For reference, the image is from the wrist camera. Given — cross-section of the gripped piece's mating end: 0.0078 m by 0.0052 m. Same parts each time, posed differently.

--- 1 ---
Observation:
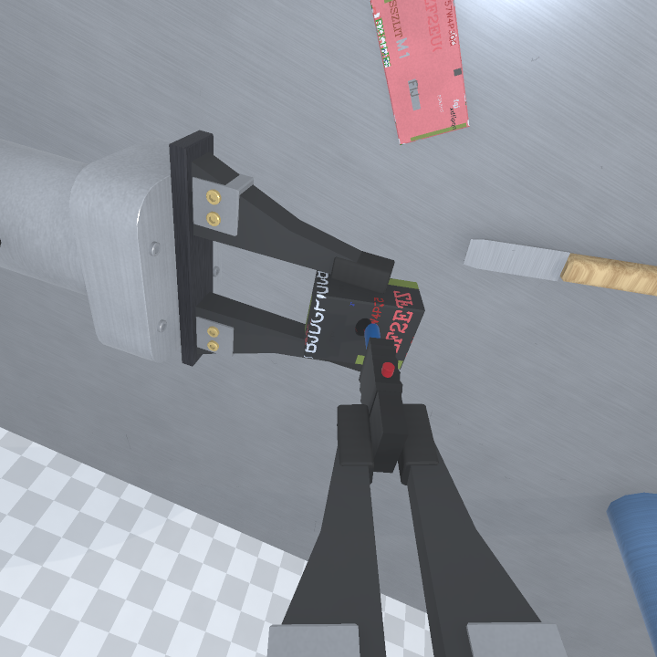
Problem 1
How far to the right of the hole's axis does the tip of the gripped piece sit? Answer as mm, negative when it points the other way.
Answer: +3
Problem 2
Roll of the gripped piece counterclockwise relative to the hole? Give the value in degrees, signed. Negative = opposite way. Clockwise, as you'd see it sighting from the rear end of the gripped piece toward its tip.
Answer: +3
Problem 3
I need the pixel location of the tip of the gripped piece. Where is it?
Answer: (371, 331)
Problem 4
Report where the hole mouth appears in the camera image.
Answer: (363, 327)
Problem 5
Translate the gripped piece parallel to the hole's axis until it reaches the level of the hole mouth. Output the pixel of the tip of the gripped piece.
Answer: (371, 331)

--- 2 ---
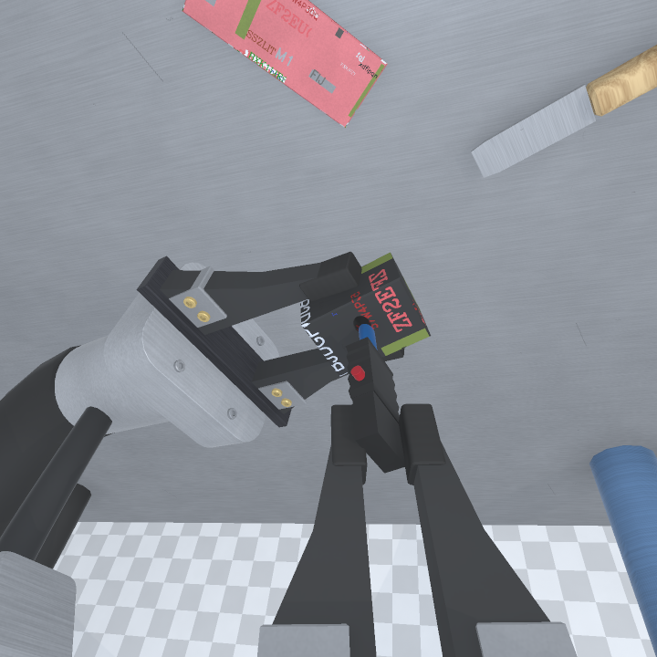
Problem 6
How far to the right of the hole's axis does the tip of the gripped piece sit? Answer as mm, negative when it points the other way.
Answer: +1
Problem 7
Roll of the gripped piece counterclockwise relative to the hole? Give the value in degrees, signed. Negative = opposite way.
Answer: +1
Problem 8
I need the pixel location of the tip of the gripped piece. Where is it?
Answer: (366, 331)
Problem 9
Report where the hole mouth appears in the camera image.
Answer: (362, 325)
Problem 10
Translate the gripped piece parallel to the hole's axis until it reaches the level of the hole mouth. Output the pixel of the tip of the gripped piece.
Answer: (366, 330)

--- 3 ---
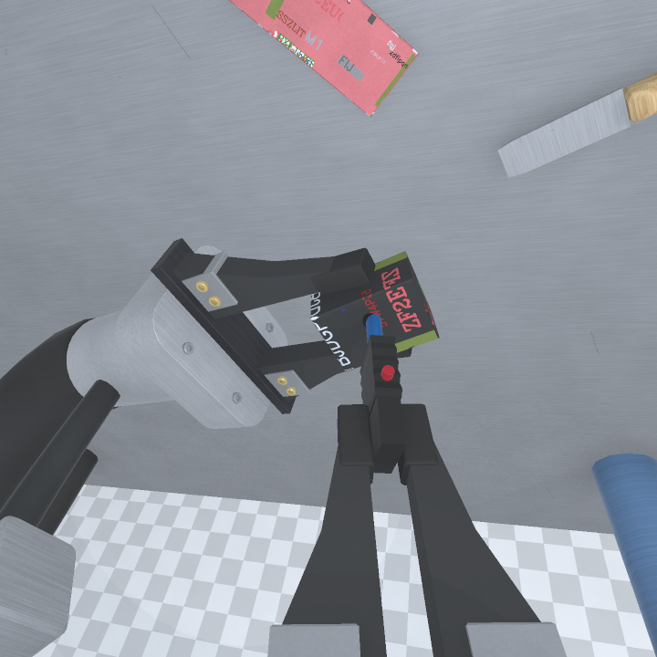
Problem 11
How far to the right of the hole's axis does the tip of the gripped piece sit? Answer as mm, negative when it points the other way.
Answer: +1
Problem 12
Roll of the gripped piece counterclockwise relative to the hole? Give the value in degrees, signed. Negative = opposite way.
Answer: -33
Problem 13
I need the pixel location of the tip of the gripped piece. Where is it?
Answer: (373, 321)
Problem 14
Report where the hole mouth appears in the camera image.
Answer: (371, 322)
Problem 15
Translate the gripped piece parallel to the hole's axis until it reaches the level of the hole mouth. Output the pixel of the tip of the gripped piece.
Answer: (373, 318)

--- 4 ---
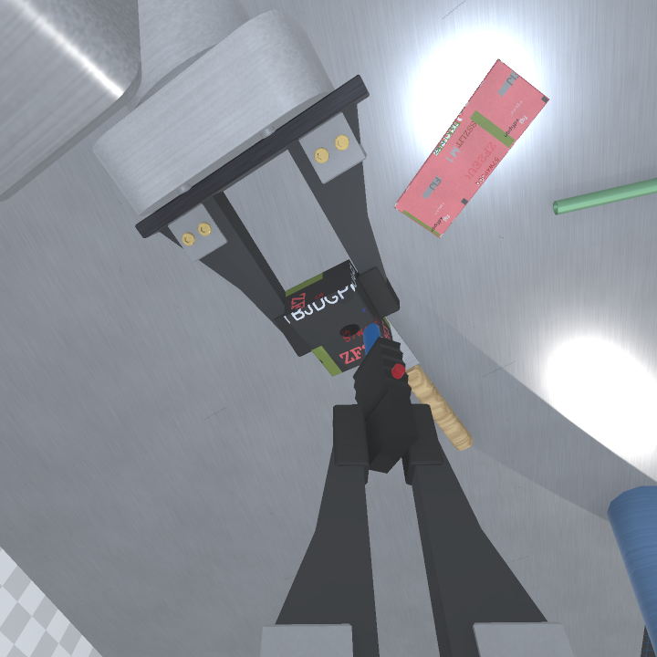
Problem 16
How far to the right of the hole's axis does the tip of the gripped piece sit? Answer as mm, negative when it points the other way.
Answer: +8
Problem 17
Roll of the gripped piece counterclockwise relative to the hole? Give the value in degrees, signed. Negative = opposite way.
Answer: +38
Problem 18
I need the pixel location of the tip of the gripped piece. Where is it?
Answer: (370, 331)
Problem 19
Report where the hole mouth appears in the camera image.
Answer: (349, 330)
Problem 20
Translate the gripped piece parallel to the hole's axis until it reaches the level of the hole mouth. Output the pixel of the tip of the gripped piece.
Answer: (367, 311)

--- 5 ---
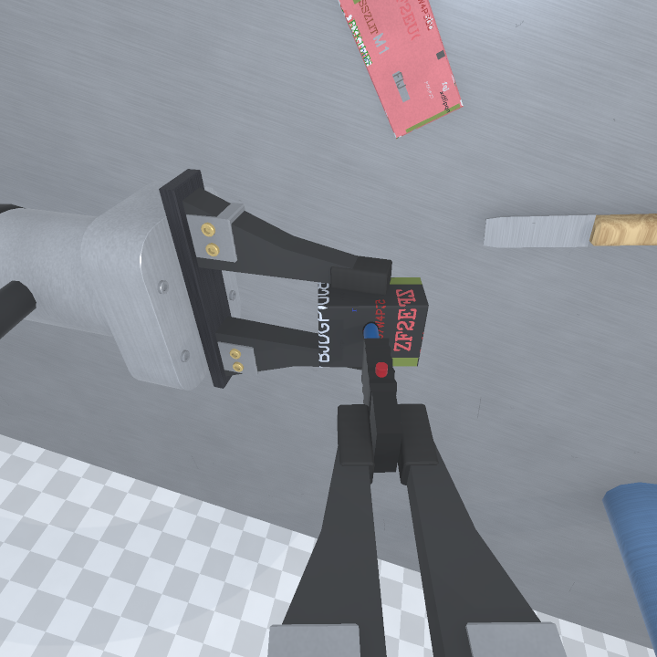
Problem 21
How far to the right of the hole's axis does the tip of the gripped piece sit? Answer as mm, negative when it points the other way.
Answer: 0
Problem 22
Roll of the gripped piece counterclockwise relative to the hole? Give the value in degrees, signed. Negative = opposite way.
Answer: 0
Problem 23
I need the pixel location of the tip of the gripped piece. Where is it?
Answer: (370, 331)
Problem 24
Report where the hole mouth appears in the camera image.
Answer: (370, 331)
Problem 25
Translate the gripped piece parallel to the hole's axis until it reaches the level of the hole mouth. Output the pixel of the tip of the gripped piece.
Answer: (370, 331)
